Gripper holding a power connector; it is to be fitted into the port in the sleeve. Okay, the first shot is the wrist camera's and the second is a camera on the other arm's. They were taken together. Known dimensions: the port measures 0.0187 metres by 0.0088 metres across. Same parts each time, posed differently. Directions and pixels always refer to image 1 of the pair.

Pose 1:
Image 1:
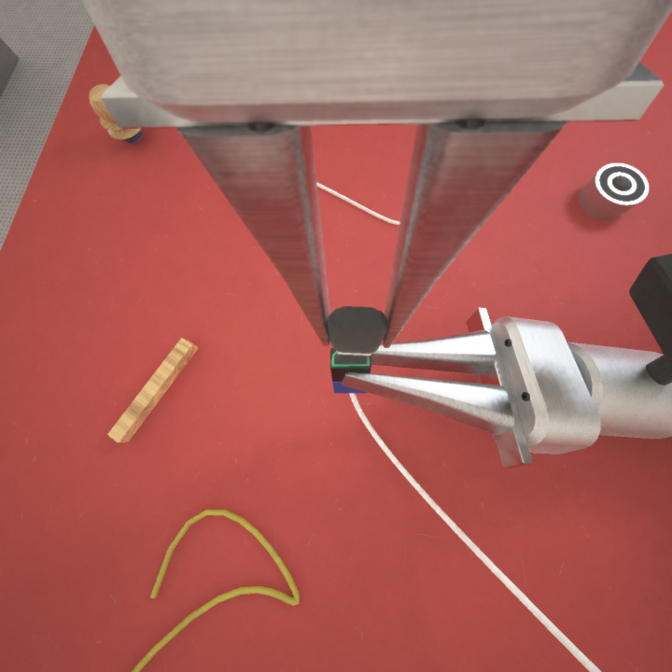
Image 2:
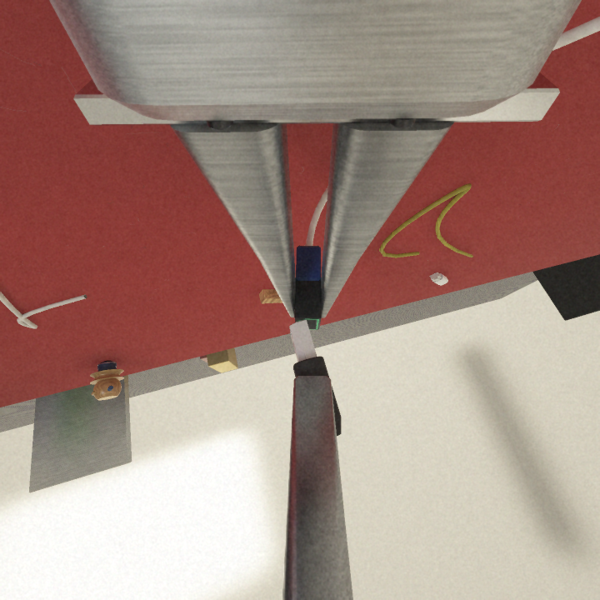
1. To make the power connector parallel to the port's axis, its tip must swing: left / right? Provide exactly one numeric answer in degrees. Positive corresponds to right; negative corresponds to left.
1
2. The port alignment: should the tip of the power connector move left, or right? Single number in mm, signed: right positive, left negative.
-2
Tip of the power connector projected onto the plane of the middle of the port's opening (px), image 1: (354, 349)

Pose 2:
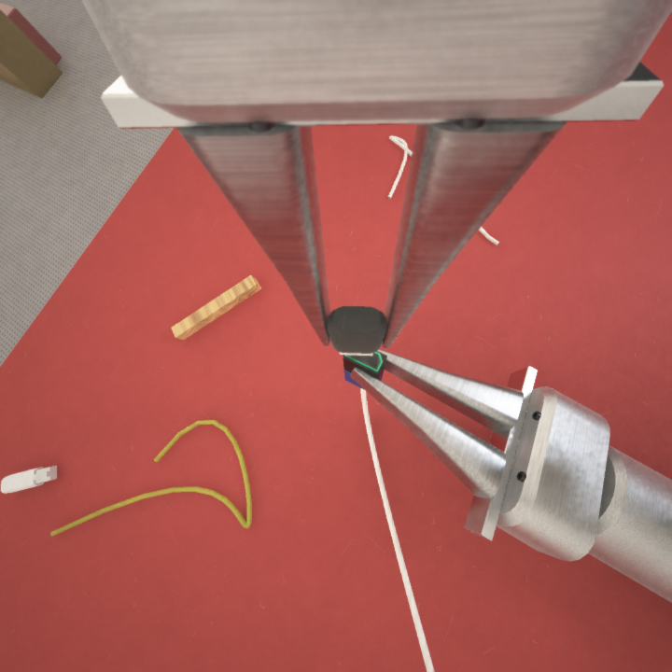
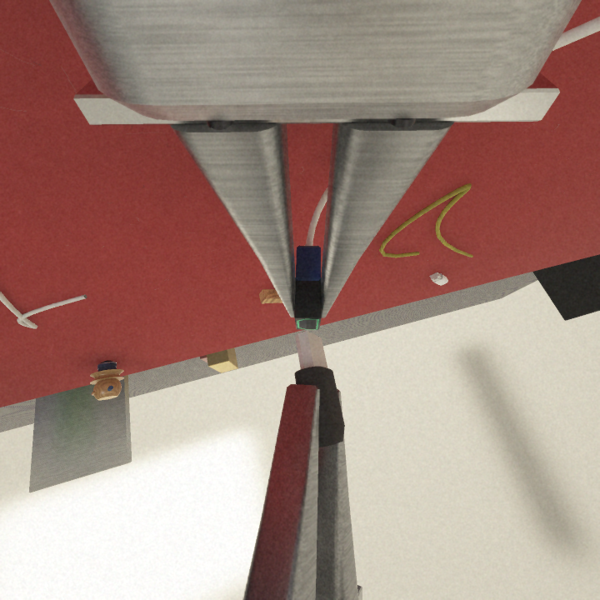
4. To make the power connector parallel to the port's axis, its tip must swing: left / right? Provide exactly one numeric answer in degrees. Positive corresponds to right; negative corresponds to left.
0
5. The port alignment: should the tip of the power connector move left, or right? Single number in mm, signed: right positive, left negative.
5
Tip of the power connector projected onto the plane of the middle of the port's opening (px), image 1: (356, 351)

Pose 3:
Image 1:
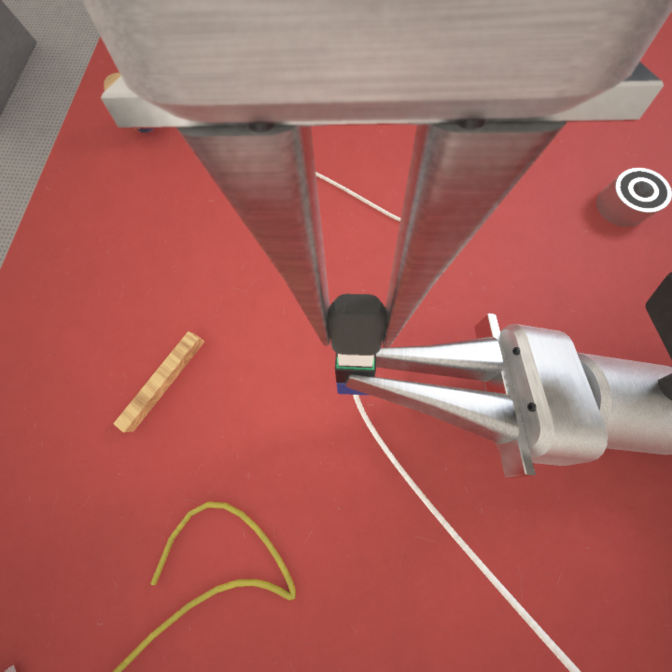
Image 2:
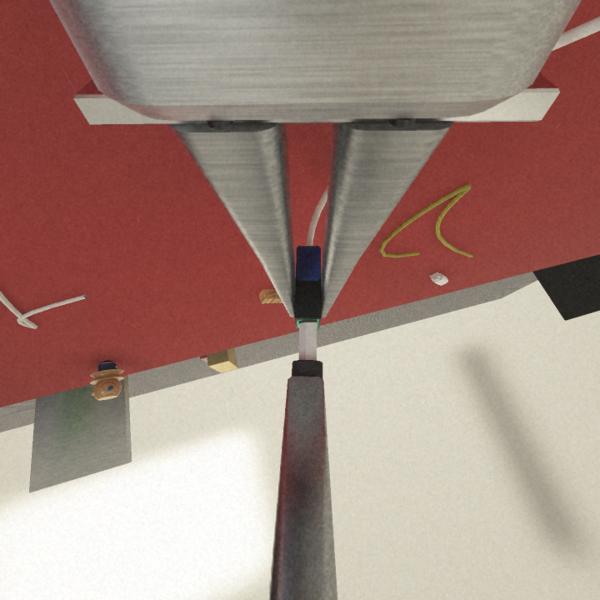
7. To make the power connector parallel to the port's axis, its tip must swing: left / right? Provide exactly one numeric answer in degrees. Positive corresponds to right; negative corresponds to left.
0
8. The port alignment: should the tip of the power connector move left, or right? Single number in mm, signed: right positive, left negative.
0
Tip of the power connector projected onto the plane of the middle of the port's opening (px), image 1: (355, 360)
